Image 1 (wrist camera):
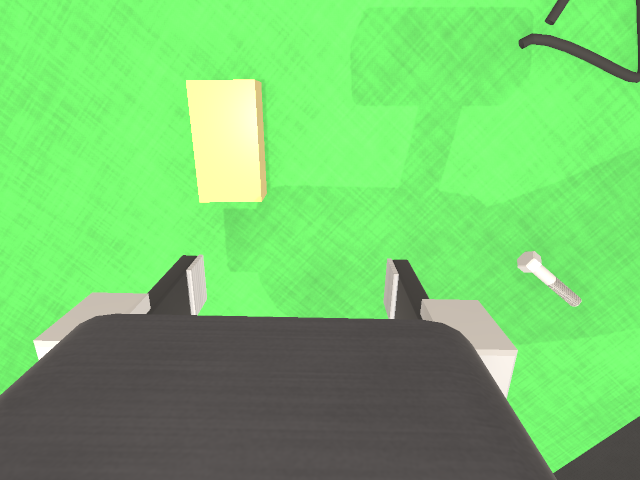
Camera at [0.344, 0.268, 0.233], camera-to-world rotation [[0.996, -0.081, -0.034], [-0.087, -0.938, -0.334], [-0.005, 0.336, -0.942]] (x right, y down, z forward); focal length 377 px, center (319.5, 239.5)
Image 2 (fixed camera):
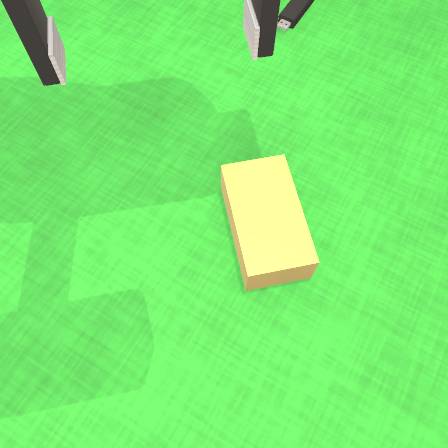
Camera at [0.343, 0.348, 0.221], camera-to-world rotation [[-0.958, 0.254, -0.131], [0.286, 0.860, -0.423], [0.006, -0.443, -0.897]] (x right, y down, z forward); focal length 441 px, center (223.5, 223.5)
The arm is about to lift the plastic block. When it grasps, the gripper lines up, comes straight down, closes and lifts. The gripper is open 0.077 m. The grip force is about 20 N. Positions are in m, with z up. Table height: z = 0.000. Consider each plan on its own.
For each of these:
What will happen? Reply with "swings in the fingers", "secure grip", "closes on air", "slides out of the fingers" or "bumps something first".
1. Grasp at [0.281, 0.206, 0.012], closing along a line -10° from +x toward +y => closes on air
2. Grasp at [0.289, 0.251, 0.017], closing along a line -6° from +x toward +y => secure grip
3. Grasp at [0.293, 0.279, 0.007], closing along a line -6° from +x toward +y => secure grip
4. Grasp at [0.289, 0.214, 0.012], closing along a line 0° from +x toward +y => secure grip
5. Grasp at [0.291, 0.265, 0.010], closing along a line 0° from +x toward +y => secure grip
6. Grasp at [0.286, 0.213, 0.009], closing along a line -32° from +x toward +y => slides out of the fingers
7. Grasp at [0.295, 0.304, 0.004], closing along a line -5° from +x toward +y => closes on air
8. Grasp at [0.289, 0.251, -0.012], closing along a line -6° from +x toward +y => bumps something first
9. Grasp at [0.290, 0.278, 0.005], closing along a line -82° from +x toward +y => bumps something first
